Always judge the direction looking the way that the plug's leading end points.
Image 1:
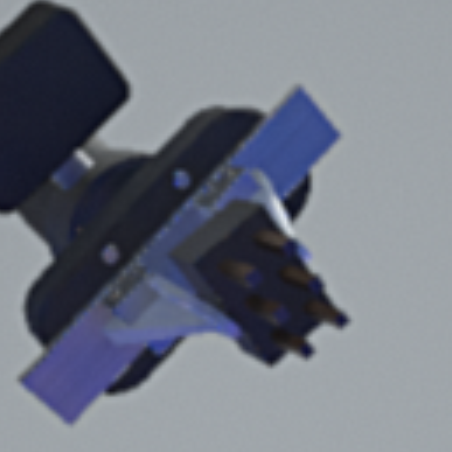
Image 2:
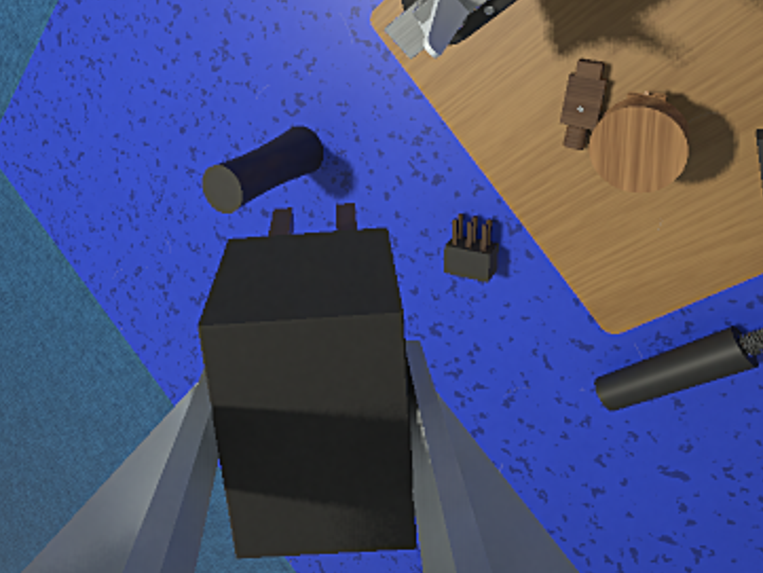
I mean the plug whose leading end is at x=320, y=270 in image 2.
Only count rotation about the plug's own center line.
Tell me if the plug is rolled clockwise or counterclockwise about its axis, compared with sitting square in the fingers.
Counterclockwise
